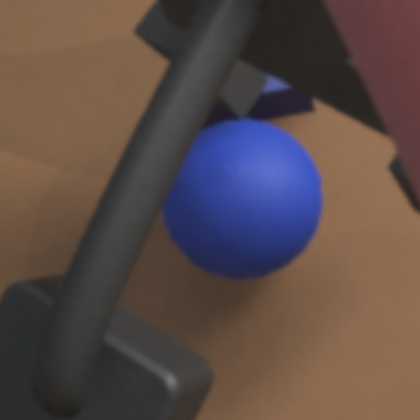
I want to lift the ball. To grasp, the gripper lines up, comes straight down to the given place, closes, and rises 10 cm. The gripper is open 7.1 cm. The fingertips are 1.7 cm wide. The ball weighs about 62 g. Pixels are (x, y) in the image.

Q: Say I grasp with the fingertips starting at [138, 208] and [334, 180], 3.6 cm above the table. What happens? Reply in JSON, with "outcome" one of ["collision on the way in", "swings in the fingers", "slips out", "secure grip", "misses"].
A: {"outcome": "secure grip"}
